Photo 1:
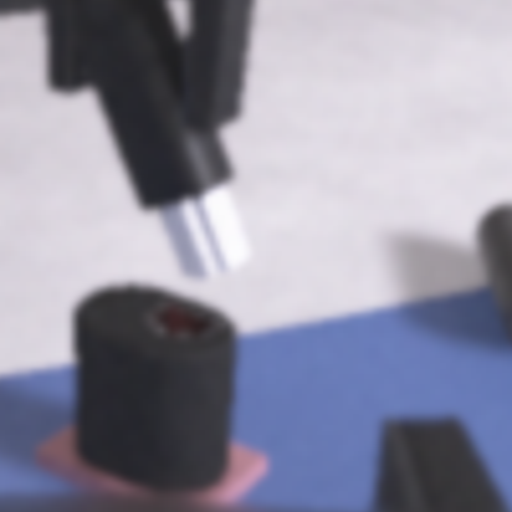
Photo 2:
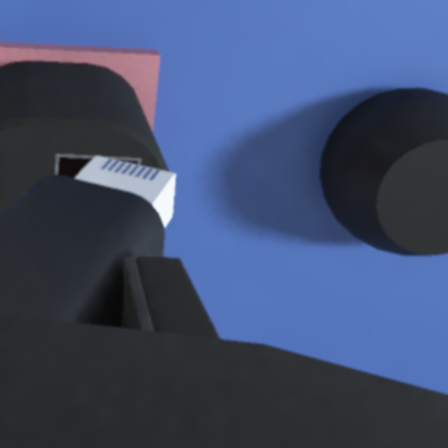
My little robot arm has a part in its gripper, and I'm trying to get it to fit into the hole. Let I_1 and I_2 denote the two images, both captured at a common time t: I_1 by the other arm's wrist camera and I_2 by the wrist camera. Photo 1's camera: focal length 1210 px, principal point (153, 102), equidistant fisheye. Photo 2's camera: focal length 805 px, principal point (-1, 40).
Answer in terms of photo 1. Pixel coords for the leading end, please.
(216, 267)
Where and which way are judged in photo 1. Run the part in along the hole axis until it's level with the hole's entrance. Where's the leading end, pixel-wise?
(213, 317)
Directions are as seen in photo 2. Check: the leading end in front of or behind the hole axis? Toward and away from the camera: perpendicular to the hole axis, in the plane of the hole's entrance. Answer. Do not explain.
in front
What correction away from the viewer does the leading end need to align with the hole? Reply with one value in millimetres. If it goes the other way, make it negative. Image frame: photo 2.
3
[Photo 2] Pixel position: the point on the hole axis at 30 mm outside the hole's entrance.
(118, 284)
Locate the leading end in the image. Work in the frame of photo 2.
(134, 184)
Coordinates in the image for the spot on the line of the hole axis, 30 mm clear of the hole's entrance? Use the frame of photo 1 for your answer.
(189, 177)
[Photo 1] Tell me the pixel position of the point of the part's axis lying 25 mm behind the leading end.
(169, 145)
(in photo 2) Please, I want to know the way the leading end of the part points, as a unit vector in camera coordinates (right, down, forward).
[0.47, -0.25, 0.85]
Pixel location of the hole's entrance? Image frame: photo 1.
(183, 320)
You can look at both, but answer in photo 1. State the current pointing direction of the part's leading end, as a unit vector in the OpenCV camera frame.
[0.36, 0.93, 0.08]
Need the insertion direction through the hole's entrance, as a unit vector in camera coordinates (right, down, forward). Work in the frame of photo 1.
[-0.03, 0.94, 0.33]
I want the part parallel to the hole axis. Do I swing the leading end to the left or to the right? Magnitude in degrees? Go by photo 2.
left, 26°
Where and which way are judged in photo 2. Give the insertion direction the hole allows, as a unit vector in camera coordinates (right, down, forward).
[0.03, -0.25, 0.97]
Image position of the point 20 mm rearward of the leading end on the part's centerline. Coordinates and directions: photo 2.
(79, 251)
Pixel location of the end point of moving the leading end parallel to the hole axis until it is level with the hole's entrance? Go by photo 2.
(124, 154)
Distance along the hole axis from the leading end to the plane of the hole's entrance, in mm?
11 mm
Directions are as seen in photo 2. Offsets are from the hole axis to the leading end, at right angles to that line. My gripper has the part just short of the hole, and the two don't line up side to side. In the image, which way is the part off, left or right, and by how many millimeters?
Right, 5 mm
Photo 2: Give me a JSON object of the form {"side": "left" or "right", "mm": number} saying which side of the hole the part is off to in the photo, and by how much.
{"side": "right", "mm": 5}
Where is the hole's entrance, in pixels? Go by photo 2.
(96, 180)
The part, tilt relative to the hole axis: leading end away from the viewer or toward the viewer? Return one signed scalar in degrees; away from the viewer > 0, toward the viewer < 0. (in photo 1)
-13
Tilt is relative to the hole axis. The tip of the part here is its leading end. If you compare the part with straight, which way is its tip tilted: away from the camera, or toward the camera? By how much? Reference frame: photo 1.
Toward the camera, 13 degrees
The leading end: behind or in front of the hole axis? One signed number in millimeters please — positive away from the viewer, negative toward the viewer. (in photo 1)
2
